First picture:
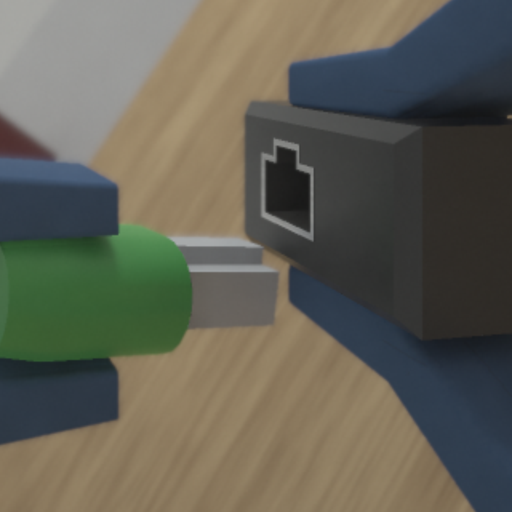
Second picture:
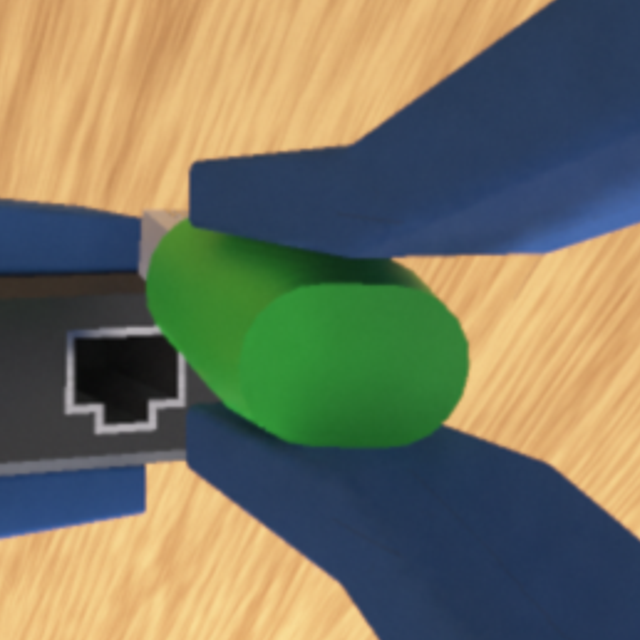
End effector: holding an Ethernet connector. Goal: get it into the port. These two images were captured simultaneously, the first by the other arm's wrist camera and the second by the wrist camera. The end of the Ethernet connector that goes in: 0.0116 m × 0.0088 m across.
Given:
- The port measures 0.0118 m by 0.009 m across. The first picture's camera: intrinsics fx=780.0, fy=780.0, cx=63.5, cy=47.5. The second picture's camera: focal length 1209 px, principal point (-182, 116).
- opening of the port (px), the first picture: (286, 193)
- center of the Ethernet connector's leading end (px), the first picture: (247, 284)
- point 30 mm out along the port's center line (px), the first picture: (42, 203)
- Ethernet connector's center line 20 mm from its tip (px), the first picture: (114, 286)
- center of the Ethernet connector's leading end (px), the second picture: (197, 242)
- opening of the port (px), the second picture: (126, 368)
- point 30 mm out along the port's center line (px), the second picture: (321, 452)
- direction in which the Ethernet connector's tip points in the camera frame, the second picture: [0.01, -0.13, 0.99]
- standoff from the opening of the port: 2.0 mm
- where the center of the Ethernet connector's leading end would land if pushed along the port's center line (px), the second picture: (186, 239)
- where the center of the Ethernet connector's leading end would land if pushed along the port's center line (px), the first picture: (261, 284)
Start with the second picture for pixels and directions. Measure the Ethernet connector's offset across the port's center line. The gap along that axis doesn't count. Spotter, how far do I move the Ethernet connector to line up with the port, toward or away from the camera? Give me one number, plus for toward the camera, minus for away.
+2.6 mm
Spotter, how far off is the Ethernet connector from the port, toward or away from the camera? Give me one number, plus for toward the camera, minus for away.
-2.6 mm
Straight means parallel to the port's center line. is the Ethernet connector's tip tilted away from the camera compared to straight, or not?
yes
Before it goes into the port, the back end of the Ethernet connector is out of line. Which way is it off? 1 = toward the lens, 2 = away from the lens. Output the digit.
1
